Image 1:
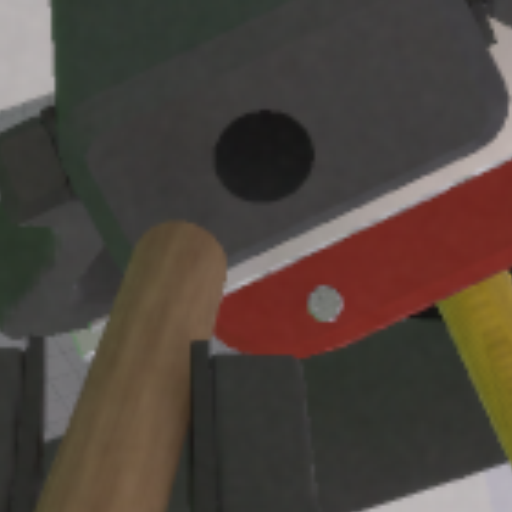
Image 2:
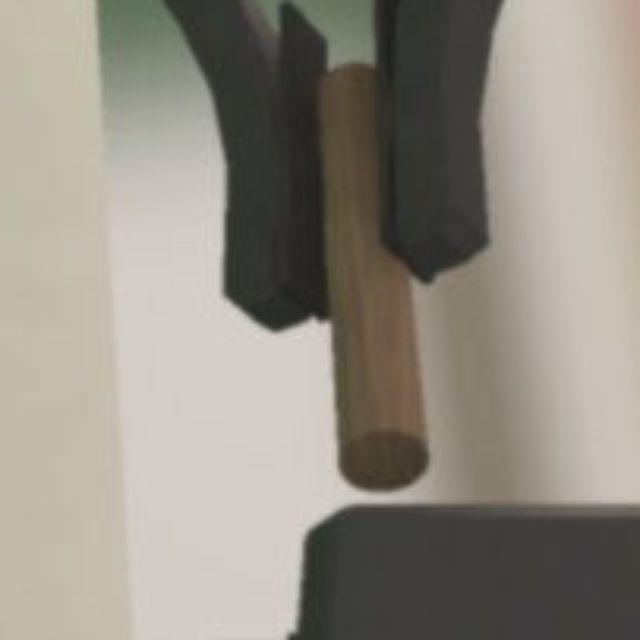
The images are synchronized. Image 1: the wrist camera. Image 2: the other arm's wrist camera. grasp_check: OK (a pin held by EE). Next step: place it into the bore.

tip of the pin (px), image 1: [179, 267]
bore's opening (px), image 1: [263, 157]
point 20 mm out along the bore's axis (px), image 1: [291, 270]
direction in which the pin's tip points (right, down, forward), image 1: [0.13, -0.12, 0.98]
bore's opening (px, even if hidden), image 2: [496, 543]
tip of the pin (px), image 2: [384, 462]
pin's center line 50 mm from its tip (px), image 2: [356, 115]
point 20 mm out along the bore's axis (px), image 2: [498, 351]
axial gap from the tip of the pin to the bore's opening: 6.6 mm
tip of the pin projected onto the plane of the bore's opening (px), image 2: [380, 529]
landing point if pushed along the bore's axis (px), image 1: [173, 230]

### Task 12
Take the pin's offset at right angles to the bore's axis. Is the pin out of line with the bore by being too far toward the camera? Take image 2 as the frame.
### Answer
Yes

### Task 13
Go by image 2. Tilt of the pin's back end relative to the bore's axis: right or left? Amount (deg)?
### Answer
left, 6°

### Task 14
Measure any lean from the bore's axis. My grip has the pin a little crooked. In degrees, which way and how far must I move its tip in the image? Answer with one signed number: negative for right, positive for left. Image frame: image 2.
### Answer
6°

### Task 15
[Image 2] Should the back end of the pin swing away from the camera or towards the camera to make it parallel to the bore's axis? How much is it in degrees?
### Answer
towards, 12°

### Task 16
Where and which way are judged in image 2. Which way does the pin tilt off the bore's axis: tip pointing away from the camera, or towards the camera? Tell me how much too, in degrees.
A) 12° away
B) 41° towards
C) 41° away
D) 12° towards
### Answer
D

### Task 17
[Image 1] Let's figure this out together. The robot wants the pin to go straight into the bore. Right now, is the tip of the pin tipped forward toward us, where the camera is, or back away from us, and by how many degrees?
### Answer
Back away from us, 9 degrees.
